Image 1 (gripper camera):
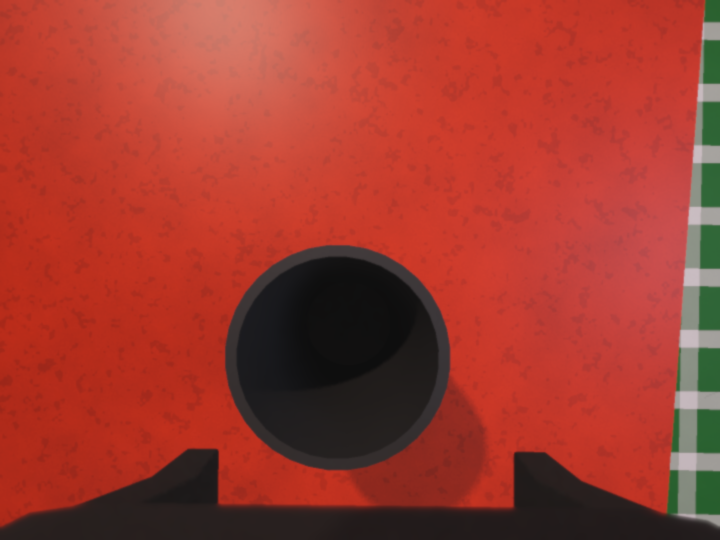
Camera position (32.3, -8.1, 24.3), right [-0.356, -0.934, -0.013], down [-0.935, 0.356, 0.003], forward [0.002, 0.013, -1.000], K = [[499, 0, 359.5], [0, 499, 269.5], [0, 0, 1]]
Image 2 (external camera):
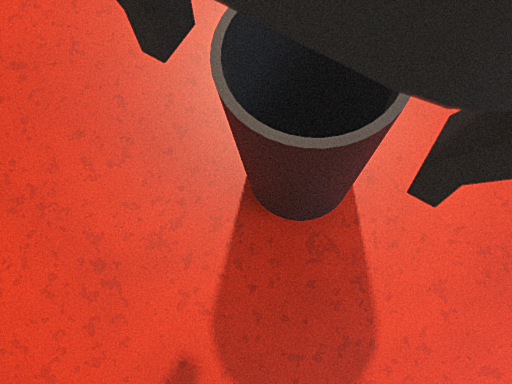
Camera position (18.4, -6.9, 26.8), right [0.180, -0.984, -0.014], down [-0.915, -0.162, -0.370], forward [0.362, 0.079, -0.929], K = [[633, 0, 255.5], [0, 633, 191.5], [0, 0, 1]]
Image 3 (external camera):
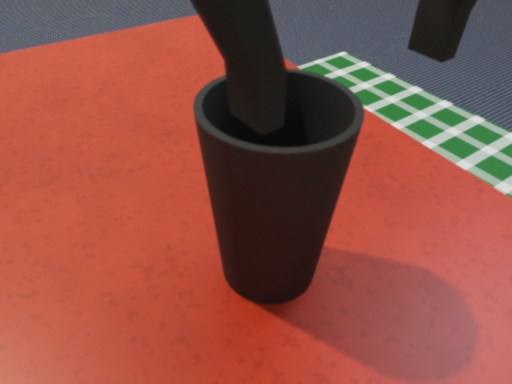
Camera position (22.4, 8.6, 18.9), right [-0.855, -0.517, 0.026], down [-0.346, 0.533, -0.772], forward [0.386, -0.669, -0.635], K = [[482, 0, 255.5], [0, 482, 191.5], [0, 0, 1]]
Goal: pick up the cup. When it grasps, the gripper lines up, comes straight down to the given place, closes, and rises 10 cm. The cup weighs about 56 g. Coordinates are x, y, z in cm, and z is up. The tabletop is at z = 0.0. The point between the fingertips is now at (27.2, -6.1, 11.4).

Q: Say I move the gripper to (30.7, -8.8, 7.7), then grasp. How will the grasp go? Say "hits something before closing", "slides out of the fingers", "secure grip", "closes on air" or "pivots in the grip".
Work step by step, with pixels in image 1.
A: Open fingertips: (288, 307) and (517, 309)
Their height above the table: 7.7 cm
Way in: a finger hits the cup at (252, 285).
Answer: hits something before closing

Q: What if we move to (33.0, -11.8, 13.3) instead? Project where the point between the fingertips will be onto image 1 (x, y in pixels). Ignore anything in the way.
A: (514, 180)
